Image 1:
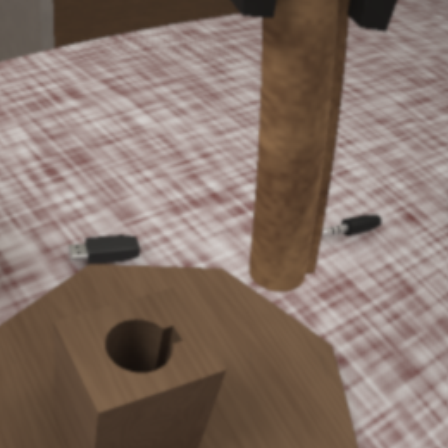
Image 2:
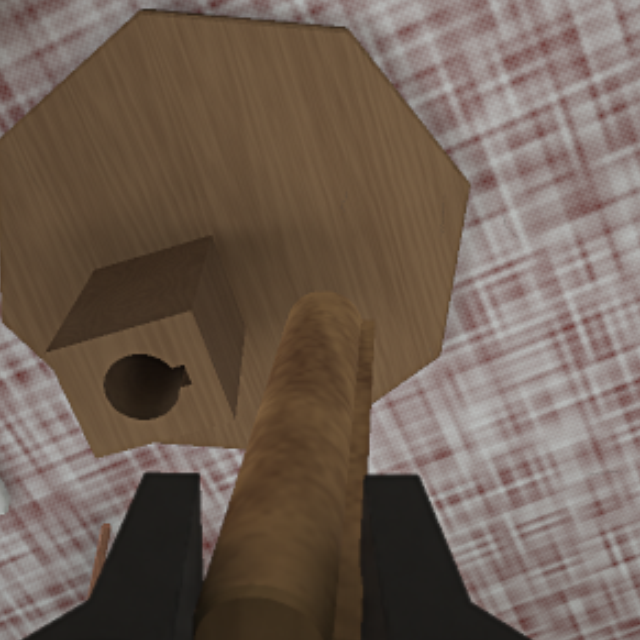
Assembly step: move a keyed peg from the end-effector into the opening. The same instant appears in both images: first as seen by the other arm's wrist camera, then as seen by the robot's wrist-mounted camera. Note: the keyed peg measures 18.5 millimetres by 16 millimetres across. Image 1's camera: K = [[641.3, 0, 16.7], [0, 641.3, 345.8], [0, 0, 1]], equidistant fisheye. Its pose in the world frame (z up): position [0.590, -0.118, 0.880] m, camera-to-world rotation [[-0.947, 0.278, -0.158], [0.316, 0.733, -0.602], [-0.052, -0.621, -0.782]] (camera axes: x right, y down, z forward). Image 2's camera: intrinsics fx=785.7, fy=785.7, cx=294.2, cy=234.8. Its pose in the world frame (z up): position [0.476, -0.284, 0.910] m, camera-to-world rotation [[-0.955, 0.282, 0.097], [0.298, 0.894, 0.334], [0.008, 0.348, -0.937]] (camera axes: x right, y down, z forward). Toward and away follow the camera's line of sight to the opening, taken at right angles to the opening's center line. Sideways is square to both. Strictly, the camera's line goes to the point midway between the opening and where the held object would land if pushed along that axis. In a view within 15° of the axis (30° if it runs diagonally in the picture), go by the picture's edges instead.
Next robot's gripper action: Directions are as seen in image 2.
Swing the keyed peg's tail end 8° to the right and 2° further from the camera, pivoting on its tip. Roll it 18° anticlockwise, as seen from its tail end. Move the keyed peg 37.8 mm to the left and 24.2 mm further from the camera. Then guide it straight in.
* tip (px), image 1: (276, 274)
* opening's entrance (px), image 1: (139, 345)
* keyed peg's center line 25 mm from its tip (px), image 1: (286, 199)
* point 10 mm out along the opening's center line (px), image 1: (143, 319)
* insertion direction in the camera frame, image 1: [0.05, 0.62, 0.78]
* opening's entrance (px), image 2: (141, 387)
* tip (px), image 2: (325, 324)
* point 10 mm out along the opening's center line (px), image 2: (133, 412)
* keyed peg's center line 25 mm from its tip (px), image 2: (314, 379)
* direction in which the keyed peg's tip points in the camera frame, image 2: [0.12, -0.29, 0.95]
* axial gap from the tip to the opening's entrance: 5.1 mm
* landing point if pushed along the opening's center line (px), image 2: (324, 314)
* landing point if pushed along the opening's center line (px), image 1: (272, 286)
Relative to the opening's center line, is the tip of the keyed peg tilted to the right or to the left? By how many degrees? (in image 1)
8° right
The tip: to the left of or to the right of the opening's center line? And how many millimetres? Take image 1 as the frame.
30.4 mm right
